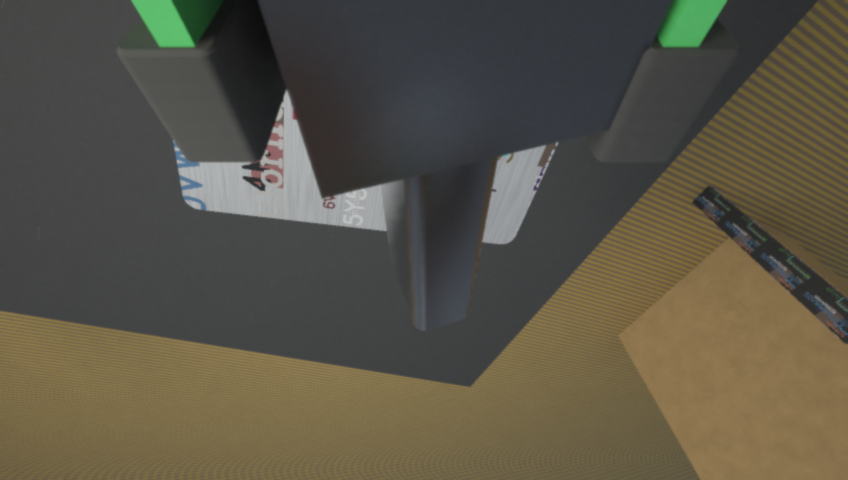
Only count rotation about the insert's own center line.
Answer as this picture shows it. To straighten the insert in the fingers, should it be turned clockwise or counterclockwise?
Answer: Clockwise
